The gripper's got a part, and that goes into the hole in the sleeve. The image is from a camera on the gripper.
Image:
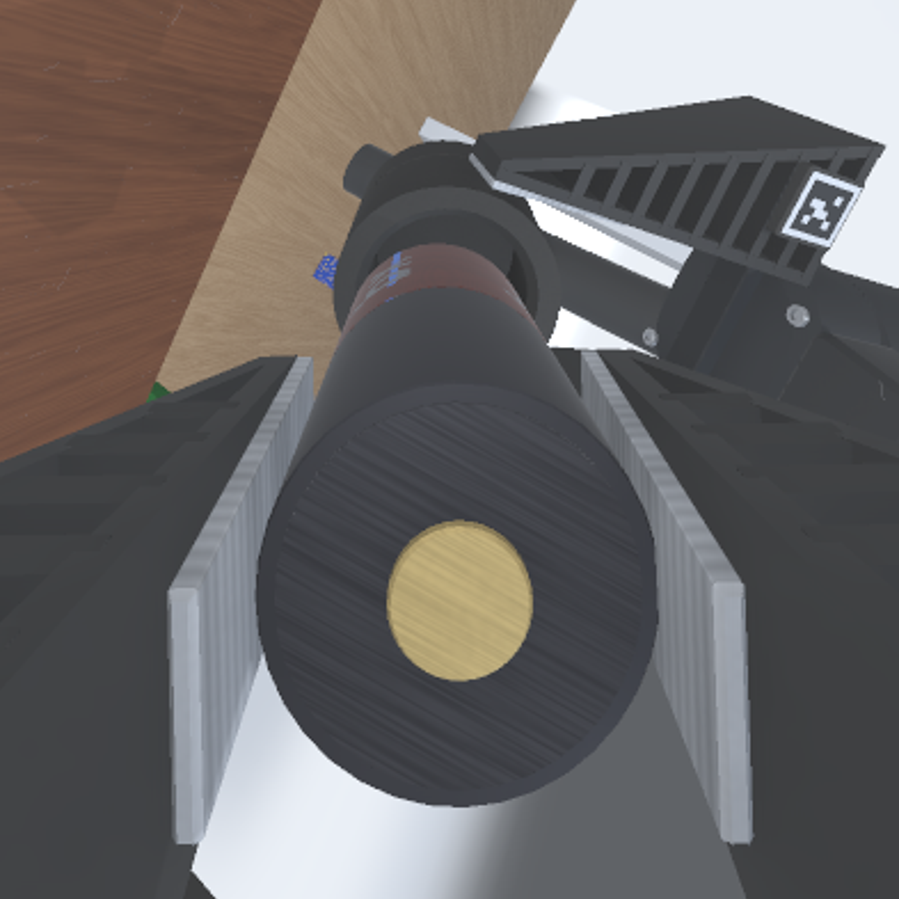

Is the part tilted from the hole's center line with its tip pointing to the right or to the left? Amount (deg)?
left, 2 degrees
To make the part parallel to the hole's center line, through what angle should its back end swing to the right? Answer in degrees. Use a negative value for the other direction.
-2
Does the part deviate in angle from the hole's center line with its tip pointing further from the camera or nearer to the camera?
further
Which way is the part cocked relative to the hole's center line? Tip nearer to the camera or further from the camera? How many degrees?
further, 12 degrees
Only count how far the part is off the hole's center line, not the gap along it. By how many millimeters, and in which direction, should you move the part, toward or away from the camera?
0.9 mm toward the camera
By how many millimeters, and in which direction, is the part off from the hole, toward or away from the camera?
0.9 mm away from the camera
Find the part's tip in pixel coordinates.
(436, 333)
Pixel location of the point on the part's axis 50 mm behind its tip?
(451, 505)
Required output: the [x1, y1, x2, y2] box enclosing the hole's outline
[365, 218, 528, 371]
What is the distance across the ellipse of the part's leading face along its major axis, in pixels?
182 px
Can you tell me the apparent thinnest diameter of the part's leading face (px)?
176 px
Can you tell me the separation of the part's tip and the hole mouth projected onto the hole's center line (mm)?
12.1 mm
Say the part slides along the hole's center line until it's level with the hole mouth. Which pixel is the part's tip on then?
(436, 300)
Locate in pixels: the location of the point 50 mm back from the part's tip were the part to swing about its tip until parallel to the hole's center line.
(438, 609)
